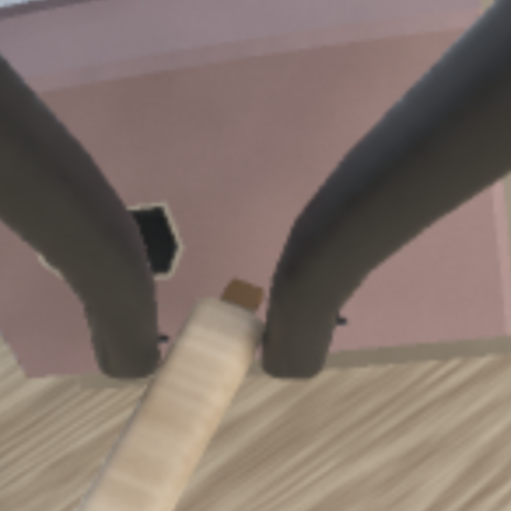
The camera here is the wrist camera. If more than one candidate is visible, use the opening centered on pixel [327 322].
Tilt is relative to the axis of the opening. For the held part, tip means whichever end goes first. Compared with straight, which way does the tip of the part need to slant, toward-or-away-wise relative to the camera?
Away from the camera
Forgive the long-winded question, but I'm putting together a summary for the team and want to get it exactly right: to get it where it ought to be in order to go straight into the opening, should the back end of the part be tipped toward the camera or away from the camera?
Toward
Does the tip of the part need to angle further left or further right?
Further left
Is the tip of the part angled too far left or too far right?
Too far right
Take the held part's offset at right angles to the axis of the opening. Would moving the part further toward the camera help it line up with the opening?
No
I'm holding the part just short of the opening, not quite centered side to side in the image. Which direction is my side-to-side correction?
Rightward.
